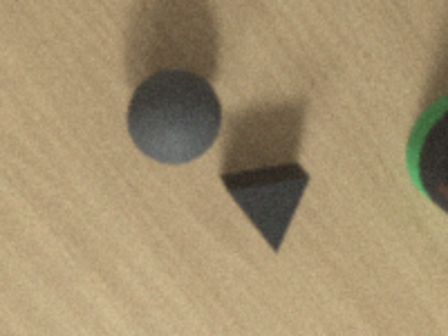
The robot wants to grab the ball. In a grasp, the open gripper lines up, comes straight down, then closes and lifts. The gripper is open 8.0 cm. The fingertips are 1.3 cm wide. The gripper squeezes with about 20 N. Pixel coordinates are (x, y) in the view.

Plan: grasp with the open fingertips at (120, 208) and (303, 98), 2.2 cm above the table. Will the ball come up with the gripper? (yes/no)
no
